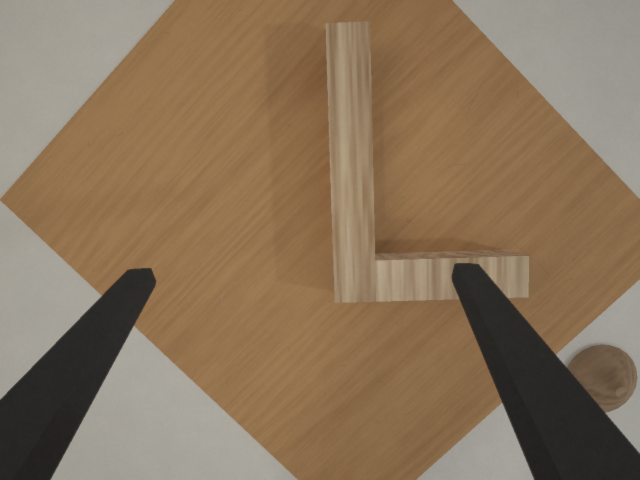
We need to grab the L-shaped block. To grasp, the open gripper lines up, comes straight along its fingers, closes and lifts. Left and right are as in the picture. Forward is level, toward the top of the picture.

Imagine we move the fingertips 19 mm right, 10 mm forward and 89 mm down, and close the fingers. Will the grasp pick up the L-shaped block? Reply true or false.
true

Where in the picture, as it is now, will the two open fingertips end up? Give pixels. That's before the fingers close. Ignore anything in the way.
(255, 230) and (433, 226)

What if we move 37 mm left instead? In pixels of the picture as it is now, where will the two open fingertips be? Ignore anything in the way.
(54, 274) and (349, 269)

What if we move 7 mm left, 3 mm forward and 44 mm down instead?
(182, 252) and (405, 248)

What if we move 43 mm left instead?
(37, 274) and (331, 269)

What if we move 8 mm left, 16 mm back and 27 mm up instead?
(83, 347) and (456, 344)

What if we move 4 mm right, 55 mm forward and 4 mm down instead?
(163, 120) and (466, 112)

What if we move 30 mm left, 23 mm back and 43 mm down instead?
(137, 304) and (356, 301)

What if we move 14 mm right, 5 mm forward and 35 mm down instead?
(220, 249) and (457, 245)

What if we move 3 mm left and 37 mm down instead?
(185, 259) and (417, 255)
